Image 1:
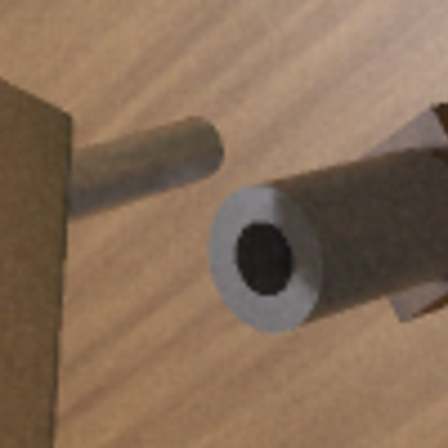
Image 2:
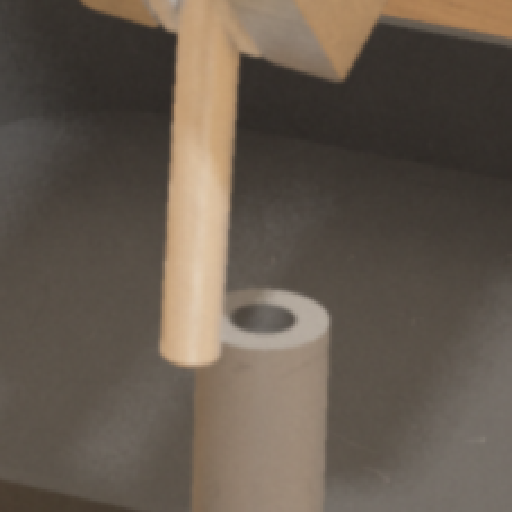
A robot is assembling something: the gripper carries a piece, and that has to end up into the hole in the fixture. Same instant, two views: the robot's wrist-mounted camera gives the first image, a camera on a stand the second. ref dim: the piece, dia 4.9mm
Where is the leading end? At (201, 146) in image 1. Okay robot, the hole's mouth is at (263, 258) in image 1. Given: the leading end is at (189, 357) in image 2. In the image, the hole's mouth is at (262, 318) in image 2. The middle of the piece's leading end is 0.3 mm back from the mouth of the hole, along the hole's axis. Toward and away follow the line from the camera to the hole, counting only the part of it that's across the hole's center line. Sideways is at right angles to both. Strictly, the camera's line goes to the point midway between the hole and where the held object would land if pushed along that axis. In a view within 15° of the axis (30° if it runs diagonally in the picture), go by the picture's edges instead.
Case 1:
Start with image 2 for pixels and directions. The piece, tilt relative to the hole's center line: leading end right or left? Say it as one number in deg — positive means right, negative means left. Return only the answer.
-2
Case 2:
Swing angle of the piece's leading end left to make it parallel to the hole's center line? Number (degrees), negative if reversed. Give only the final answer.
-2
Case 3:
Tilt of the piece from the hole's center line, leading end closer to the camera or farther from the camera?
closer
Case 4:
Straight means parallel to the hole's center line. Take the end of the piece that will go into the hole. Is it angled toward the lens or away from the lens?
Toward the lens
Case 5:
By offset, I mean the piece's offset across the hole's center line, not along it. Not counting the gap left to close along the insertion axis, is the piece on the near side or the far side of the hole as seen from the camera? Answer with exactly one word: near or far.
near
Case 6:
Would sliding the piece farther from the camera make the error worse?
No
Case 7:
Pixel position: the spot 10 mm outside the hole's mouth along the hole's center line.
(266, 209)
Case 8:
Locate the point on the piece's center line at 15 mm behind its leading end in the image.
(200, 186)
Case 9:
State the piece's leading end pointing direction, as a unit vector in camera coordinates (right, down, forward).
[-0.05, 0.94, 0.33]
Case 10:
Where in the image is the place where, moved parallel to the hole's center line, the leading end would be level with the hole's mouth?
(189, 360)
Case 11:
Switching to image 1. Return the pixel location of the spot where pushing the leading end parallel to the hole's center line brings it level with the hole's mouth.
(204, 146)
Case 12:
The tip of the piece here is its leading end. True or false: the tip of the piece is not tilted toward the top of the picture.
False
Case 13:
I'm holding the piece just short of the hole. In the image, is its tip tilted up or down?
Up
